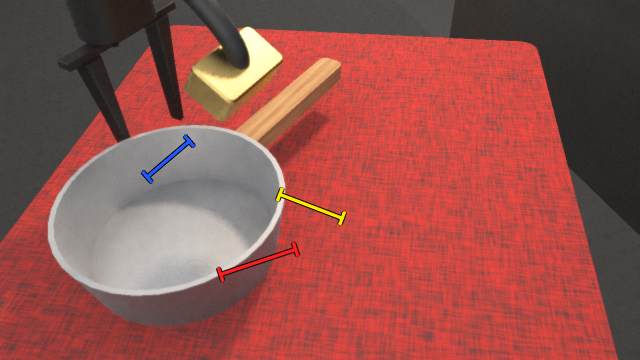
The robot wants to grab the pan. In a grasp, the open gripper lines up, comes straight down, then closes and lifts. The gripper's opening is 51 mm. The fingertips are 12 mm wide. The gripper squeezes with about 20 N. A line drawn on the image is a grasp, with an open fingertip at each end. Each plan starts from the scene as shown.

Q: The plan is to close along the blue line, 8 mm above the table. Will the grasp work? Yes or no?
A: No

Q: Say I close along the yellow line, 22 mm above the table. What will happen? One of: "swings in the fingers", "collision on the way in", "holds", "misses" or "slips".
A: collision on the way in
